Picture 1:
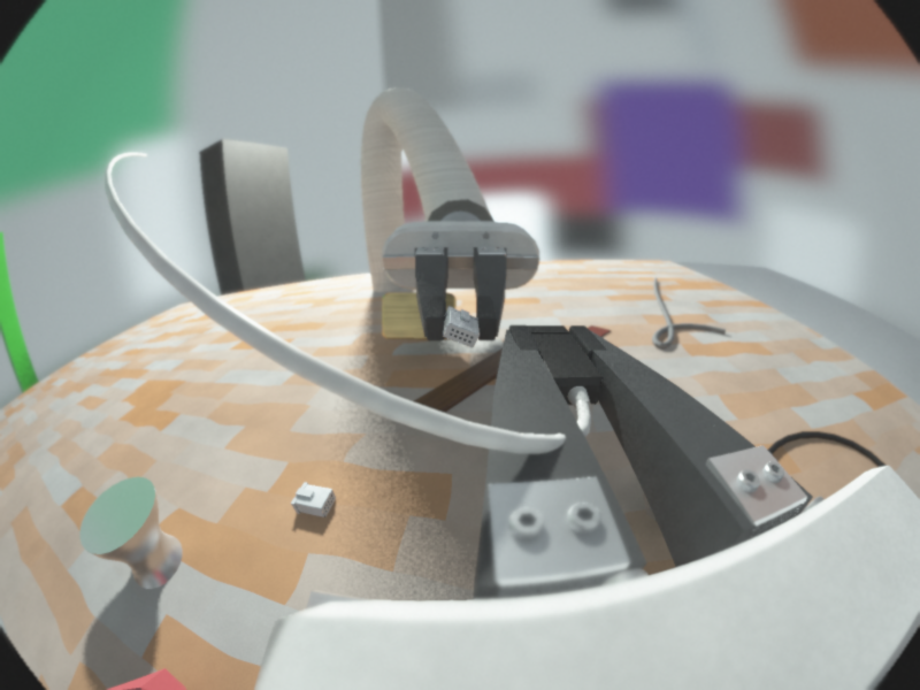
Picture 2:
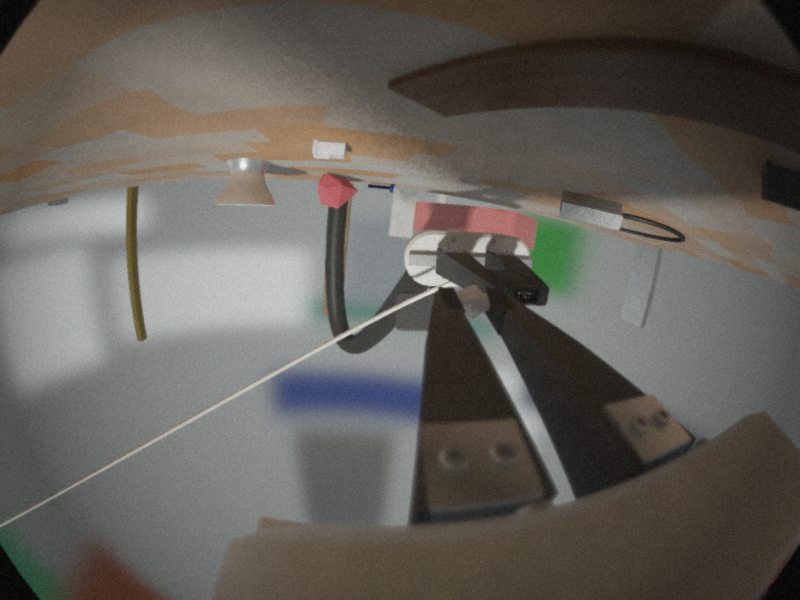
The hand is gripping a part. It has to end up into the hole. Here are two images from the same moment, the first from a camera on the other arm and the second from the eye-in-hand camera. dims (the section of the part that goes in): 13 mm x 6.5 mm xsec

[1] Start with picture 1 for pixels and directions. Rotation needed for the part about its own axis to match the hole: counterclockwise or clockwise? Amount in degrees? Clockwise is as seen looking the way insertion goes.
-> Clockwise, 23 deg
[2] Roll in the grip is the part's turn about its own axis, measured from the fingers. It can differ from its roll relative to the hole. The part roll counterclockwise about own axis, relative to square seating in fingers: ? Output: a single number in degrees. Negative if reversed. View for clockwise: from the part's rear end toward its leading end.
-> 23
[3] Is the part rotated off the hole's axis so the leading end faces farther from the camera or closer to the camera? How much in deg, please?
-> Farther, 3 deg
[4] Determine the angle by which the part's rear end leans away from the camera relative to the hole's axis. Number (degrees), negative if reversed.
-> -3
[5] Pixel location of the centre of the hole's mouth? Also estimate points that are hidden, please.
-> (544, 336)
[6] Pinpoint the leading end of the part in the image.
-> (461, 335)
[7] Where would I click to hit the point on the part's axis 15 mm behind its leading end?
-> (461, 320)
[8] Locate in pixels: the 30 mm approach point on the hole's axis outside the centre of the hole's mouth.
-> (529, 311)
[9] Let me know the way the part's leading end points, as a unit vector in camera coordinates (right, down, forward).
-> [0.00, 0.45, -0.89]
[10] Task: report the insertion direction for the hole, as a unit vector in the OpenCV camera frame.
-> [0.00, 0.41, -0.91]
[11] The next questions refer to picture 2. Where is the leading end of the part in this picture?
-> (464, 295)
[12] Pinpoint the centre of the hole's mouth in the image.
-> (527, 296)
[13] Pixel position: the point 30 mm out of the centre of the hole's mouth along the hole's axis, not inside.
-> (557, 317)
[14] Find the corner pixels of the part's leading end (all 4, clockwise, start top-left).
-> (449, 293), (475, 283), (479, 296), (453, 306)
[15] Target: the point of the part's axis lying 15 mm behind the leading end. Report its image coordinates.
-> (472, 306)
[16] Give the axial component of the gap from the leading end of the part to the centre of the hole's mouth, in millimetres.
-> 0.4 mm
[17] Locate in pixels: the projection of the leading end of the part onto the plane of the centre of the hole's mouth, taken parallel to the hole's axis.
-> (464, 294)
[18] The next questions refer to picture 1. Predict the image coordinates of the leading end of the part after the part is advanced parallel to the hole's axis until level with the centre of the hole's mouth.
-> (461, 336)
